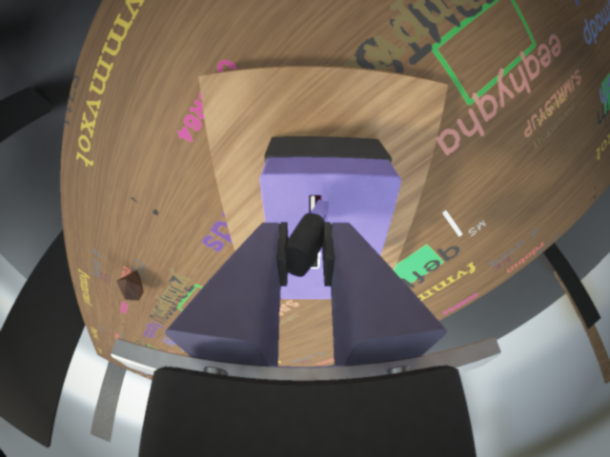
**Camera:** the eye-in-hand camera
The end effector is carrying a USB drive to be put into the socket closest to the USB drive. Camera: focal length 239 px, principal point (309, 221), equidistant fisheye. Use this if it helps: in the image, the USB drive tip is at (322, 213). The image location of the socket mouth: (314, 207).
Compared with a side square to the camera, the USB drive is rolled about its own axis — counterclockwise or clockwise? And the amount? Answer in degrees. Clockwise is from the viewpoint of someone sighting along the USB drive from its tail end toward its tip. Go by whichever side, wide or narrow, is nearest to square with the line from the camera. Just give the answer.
21° counterclockwise

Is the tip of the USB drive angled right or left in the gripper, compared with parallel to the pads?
right

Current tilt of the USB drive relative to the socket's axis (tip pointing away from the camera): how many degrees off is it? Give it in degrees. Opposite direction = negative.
8

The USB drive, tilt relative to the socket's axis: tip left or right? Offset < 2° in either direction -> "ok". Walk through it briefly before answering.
Tip at (322, 213)
30 mm back along its center line: (295, 262)
If it were straight, that would be at (327, 272)
The difference has a component of 31.3 px left
At about 3.24 px/mm, that's 31.3 / 3.24 = 9.7 mm
Its tail end leans asin(9.7 / 30) = 19° that way, so its tip points right
Answer: right

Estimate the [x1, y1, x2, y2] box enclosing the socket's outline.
[308, 194, 321, 219]

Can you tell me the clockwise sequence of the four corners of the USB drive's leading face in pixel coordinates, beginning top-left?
(318, 199), (329, 201), (327, 226), (316, 224)

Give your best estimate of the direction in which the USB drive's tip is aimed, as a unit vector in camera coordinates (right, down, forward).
[0.32, -0.53, 0.79]

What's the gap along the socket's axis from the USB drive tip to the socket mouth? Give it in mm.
3.9 mm

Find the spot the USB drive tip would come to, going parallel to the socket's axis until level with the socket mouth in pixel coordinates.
(322, 207)

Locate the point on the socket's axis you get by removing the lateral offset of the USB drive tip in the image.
(315, 213)
